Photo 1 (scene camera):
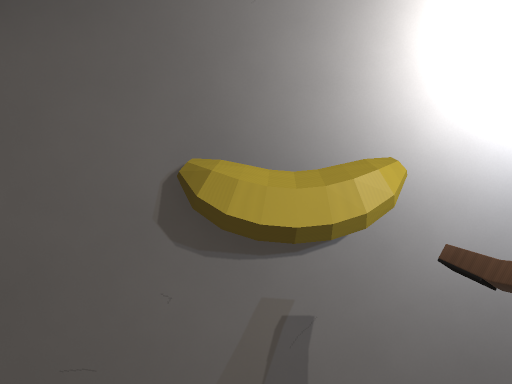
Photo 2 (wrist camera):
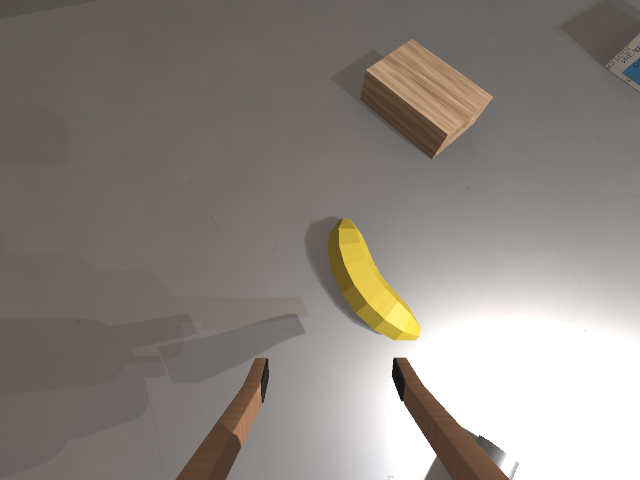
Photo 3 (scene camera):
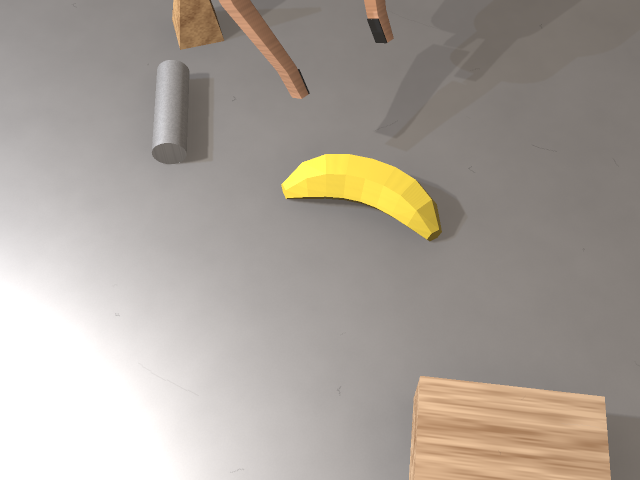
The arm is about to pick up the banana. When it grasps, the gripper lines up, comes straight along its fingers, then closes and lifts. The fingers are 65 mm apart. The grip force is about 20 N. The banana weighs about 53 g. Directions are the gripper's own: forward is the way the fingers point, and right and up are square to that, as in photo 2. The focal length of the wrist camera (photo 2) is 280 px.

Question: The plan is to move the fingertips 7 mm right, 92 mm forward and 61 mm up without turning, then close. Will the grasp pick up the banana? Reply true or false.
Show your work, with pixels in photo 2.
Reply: Open fingertips: (293, 219) and (375, 220)
Their height above the table: 18 mm
Way in: clear.
The fingers overlap it by 11 mm from their tips.
They only catch its edge, so the first finger pushes it aside.
Answer: false

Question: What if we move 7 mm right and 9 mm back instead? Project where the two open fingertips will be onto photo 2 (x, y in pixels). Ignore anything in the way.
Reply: (281, 381) and (412, 380)

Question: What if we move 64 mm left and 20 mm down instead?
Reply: (150, 399) and (272, 398)

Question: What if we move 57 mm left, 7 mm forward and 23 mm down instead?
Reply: (169, 394) and (285, 393)

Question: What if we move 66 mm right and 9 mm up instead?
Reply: (395, 352) and (518, 351)

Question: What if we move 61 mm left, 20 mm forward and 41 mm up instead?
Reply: (160, 278) and (279, 278)

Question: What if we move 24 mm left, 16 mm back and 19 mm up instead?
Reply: (207, 356) and (352, 355)
